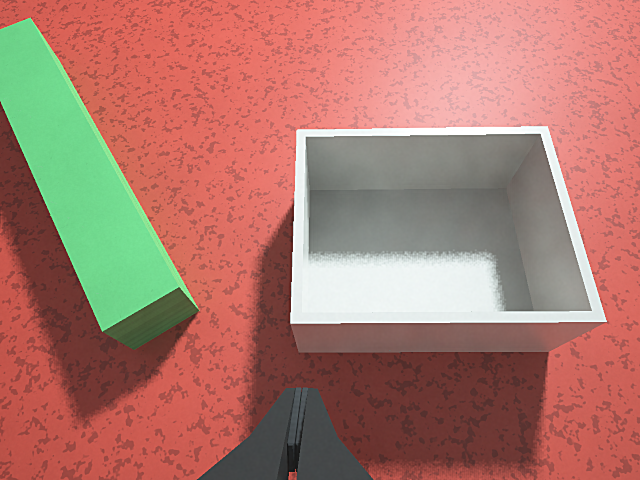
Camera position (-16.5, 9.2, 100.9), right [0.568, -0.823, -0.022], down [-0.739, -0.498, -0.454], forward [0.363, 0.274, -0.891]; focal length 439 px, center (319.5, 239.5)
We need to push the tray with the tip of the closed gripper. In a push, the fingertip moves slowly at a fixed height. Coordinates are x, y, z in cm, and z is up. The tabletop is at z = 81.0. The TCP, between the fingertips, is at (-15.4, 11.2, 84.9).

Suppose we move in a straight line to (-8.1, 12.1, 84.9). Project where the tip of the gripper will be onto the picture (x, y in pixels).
(387, 232)

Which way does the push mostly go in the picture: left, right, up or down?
up

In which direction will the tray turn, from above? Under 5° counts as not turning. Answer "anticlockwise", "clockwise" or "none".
clockwise

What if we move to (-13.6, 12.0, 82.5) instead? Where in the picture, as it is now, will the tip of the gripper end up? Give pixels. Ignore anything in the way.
(314, 356)

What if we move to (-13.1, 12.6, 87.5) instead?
(301, 299)

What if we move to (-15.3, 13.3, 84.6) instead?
(257, 363)

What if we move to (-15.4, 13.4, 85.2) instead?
(249, 360)
